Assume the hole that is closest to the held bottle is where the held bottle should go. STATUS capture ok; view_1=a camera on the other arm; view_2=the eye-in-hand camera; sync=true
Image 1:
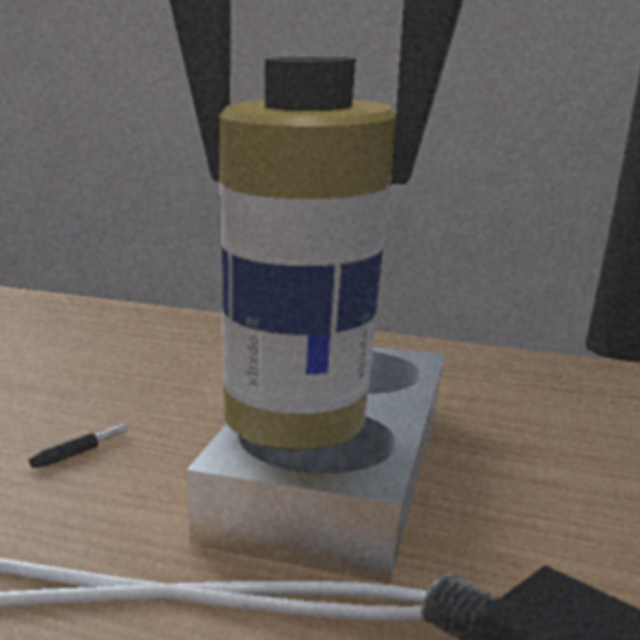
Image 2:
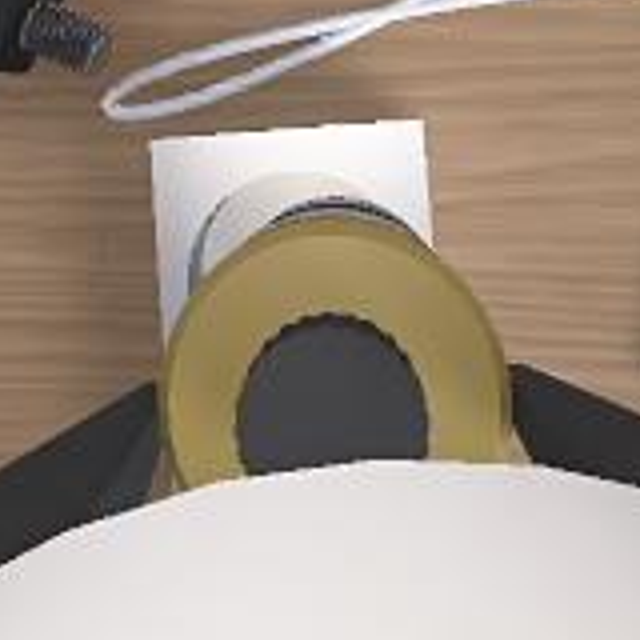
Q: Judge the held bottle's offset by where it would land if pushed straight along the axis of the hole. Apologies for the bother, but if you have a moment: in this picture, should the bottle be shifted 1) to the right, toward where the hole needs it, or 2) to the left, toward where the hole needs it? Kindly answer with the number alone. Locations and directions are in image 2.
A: 2
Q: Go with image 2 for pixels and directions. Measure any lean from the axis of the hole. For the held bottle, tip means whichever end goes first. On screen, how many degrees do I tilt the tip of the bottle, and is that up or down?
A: 3.2°, up
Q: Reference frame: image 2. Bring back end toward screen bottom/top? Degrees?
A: Toward screen bottom, 3.2°
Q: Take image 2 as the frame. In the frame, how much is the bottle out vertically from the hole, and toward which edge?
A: 3.3 mm, toward the bottom edge
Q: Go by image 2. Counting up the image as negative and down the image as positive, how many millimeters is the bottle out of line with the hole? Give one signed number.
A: +3.3 mm
